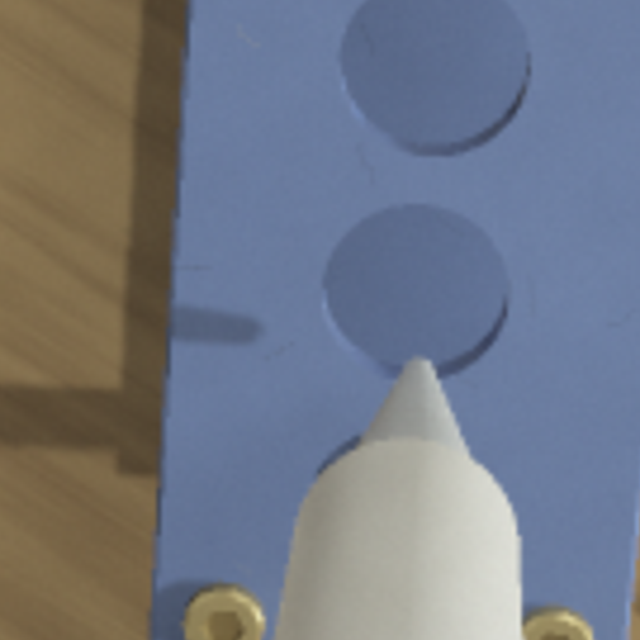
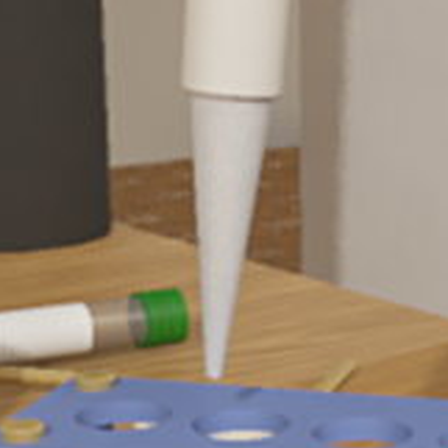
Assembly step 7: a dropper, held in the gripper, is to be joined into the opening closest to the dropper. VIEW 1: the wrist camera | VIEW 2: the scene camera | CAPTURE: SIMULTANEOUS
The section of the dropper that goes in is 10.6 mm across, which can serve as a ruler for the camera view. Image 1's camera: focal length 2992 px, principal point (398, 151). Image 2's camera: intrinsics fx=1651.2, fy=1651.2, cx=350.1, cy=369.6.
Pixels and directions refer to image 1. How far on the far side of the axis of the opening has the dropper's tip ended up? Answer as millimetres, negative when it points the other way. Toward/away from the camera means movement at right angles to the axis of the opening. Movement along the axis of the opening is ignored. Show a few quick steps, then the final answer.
Image 1: tip at (418, 372), opening at (415, 293)
Image 2: tip at (213, 375), opening at (241, 423)
Let g be the gap along the axis, d the offset away from image 1's camera, and s the offset to the right in image 1
s ≈ 0.0 mm
In image 1 it looks 5.5 mm out along the axis: 0.32 g + 0.95 d = 5.5
In image 2 it looks 6.5 mm out along the axis: 0.95 g + 0.06 d - 0.3 s = 6.5
Solving: g = 6.6 mm, d = 3.6 mm
Answer: 3.6
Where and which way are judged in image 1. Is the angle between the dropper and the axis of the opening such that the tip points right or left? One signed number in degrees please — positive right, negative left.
2
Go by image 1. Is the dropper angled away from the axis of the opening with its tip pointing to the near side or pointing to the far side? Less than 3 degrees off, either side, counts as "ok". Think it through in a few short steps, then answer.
If it were straight, the dropper would be seen about 20° from end-on
It's seen about 15° from end-on
Its back end leans 20 - 15 = 5° to the near side, so its tip points to the far side
Answer: far side
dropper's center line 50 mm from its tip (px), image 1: (400, 618)
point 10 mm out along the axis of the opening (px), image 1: (417, 340)
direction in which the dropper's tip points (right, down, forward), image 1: [0.03, -0.19, 0.98]
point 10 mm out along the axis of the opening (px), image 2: (239, 352)
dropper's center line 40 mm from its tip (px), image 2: (233, 73)
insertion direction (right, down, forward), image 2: [0.01, 0.96, 0.27]
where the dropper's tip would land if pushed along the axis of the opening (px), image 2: (215, 422)
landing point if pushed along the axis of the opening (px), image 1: (417, 341)
